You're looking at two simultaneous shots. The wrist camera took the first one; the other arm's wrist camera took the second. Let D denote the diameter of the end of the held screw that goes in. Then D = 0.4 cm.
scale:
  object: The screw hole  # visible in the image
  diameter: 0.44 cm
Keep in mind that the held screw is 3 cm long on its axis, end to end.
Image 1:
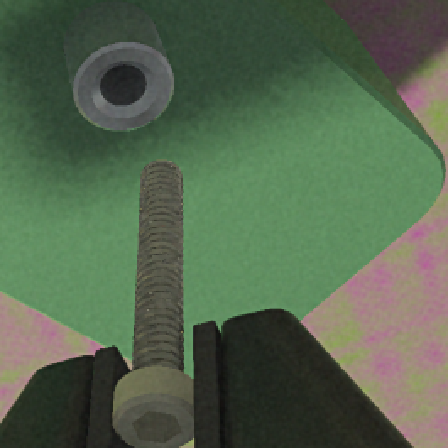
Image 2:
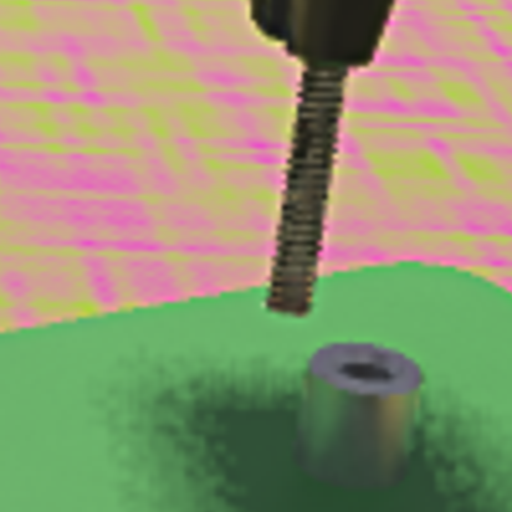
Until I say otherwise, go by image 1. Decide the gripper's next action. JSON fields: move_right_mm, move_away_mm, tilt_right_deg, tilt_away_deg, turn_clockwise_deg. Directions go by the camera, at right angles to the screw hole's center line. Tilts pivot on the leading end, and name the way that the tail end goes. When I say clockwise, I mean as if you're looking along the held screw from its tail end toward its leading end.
{"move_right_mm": -1.0, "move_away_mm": -7.2, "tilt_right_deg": 11, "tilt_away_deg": 2, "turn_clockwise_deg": 0}
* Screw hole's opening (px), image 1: [124, 90]
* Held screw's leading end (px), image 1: [161, 175]
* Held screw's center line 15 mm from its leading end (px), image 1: [159, 284]
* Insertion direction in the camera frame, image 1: [-0.19, -0.59, 0.78]
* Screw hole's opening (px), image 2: [366, 364]
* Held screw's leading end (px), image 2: [288, 310]
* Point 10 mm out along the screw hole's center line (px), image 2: [385, 253]
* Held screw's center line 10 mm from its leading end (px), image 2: [306, 189]
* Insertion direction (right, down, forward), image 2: [-0.11, 0.91, 0.39]
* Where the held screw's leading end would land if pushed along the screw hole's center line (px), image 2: [280, 361]
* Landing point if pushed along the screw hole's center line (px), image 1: [153, 148]
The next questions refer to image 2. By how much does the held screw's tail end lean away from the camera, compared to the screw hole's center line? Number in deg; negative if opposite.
11
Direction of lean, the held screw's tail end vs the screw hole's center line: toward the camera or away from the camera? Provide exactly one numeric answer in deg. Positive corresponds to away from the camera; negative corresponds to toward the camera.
11
